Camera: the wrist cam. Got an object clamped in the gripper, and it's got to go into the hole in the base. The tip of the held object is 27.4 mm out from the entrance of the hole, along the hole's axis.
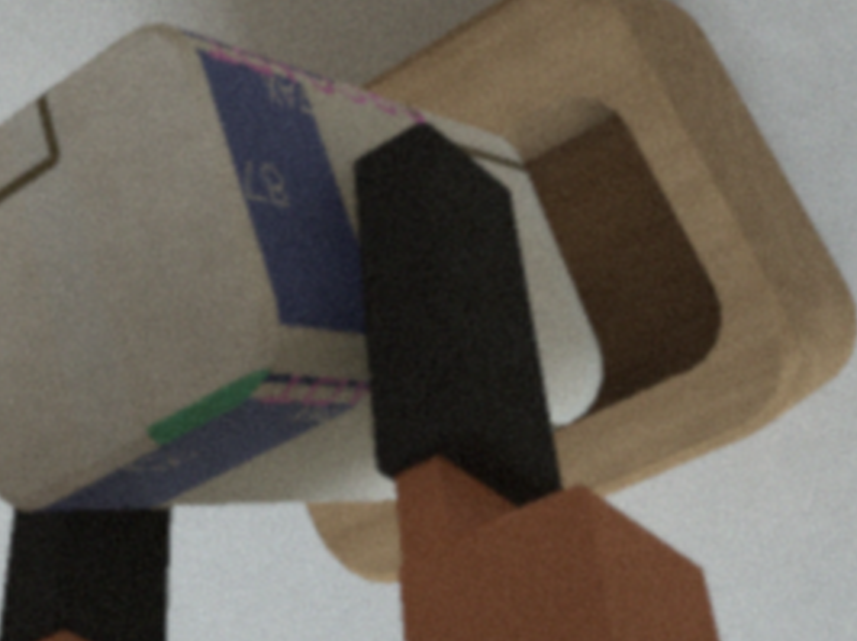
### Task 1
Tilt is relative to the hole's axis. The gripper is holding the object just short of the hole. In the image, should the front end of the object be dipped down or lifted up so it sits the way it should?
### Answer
up
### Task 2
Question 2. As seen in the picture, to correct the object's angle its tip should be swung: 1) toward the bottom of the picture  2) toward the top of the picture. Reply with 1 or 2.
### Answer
2
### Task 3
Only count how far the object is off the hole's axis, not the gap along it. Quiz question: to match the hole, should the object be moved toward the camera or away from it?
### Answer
Toward it
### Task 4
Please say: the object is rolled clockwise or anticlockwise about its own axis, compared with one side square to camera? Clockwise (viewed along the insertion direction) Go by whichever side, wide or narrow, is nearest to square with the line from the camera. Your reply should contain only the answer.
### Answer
Anticlockwise
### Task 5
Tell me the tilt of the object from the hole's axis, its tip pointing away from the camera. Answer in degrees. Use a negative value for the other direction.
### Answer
-3
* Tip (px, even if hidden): (437, 314)
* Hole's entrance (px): (545, 269)
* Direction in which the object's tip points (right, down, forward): [0.62, 0.22, 0.76]
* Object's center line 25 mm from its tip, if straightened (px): (310, 348)
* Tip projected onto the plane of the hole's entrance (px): (541, 286)
